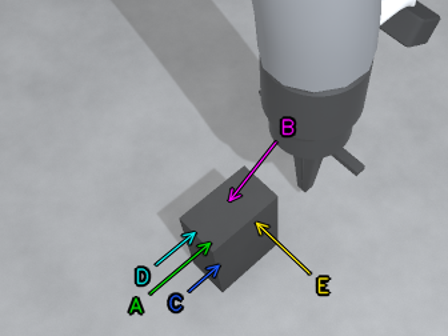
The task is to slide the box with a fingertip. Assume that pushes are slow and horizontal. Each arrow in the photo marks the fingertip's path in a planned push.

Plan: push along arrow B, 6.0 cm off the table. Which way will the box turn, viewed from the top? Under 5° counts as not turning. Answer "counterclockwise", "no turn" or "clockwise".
counterclockwise
